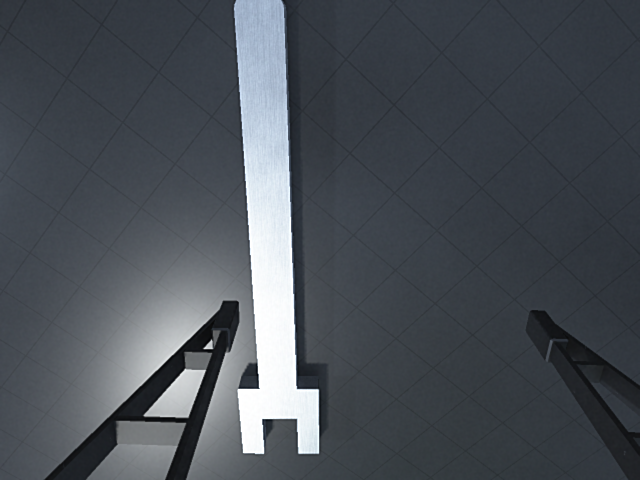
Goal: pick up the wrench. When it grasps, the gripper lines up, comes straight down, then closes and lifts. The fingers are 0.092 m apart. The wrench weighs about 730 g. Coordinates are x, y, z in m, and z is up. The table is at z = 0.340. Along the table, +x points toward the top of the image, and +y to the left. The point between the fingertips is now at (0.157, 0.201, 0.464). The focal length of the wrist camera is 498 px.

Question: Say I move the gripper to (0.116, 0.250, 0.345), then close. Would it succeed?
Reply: Yes

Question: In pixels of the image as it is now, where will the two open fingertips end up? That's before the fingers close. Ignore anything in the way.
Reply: (192, 265) and (352, 270)

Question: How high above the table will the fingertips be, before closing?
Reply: 0.005 m

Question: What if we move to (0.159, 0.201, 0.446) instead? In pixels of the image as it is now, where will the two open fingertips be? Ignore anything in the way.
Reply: (247, 282) and (509, 290)

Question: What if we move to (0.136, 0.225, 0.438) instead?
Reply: (191, 324) and (429, 332)

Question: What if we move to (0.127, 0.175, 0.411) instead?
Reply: (322, 309) and (531, 315)

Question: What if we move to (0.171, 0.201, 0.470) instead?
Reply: (233, 283) and (541, 293)

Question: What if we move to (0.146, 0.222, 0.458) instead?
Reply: (183, 329) and (452, 337)

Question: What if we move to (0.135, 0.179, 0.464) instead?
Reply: (310, 370) and (583, 378)

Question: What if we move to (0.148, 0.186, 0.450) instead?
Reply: (290, 312) and (551, 320)
